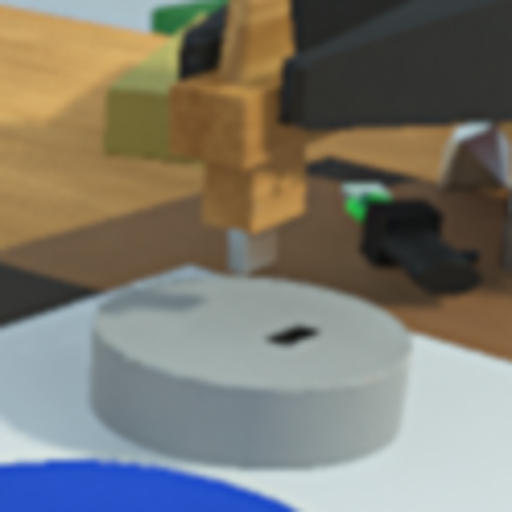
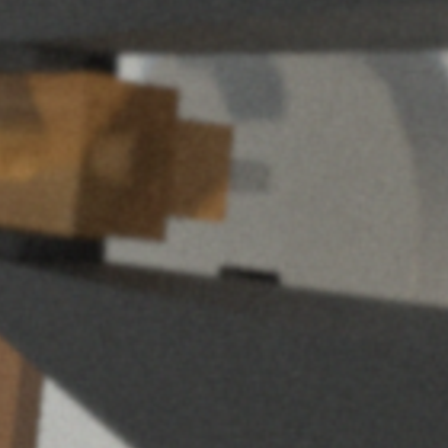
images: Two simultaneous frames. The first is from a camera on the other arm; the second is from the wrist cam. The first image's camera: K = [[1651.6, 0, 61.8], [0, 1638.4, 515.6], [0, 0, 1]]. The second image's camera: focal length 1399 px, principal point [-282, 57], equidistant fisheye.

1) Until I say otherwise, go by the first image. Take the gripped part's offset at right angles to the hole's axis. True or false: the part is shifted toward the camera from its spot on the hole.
False

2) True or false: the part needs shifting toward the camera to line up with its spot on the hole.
True

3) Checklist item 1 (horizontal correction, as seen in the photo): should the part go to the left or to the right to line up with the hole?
Right

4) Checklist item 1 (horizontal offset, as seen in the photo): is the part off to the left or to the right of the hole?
Left

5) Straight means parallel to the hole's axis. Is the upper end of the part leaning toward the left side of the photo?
Yes

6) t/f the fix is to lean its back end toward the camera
false
